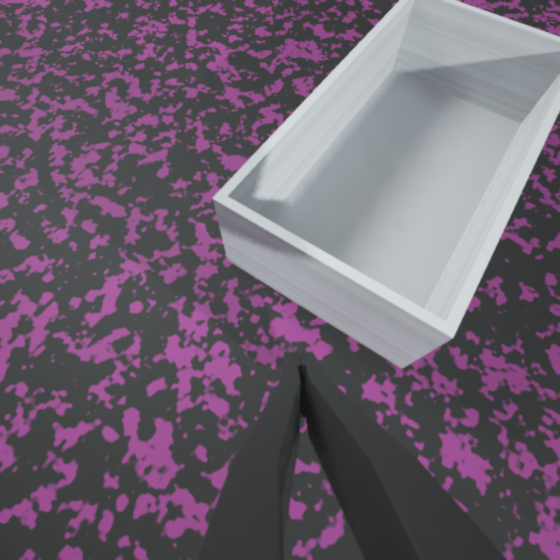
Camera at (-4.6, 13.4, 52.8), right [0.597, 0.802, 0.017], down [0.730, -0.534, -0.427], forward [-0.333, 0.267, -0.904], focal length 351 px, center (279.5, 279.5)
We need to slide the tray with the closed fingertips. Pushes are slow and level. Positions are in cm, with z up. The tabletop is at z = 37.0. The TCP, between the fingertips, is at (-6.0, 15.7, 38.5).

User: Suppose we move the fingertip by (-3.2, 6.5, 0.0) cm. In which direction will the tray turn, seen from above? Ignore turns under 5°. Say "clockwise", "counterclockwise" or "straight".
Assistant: straight
